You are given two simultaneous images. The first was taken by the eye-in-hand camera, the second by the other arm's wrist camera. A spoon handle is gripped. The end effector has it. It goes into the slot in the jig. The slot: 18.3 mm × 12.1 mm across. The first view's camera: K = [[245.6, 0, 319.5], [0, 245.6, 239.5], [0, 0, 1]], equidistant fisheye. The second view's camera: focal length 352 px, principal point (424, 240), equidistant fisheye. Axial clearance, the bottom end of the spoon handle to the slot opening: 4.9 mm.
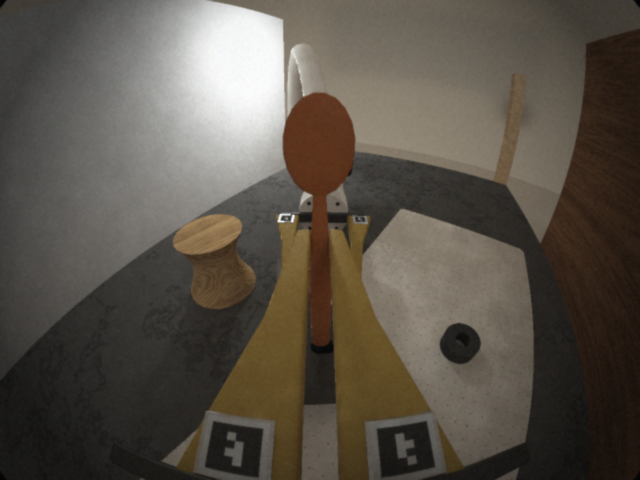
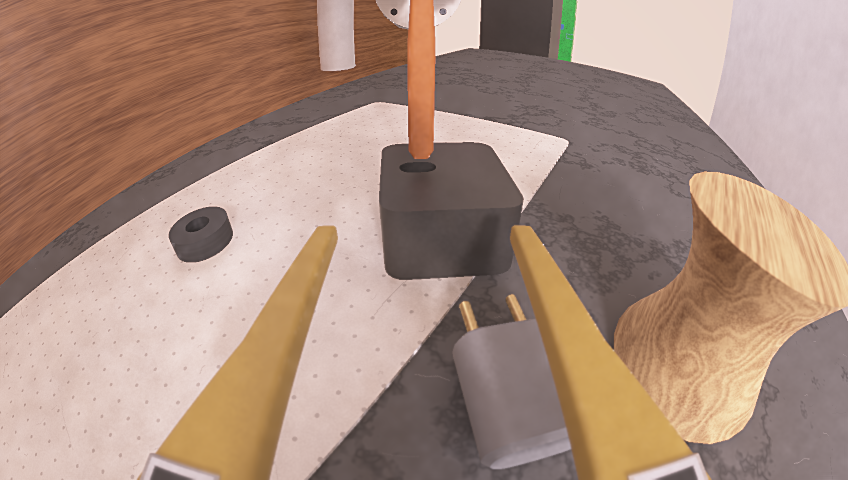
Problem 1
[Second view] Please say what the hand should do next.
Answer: It's lined up and straight, so guide it straight in.
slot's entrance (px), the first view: (323, 346)
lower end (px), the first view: (320, 343)
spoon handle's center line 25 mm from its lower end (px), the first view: (320, 323)
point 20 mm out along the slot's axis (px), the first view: (323, 331)
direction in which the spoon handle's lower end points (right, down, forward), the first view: [0.01, 0.83, 0.56]
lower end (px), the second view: (420, 157)
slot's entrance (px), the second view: (417, 167)
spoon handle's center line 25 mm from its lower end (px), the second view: (421, 108)
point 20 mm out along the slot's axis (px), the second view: (417, 129)
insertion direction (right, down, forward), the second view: [0.00, 0.80, 0.60]
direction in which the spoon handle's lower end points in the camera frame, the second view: [-0.01, 0.80, 0.60]
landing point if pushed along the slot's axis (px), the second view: (421, 166)
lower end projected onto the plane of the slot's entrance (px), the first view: (320, 347)
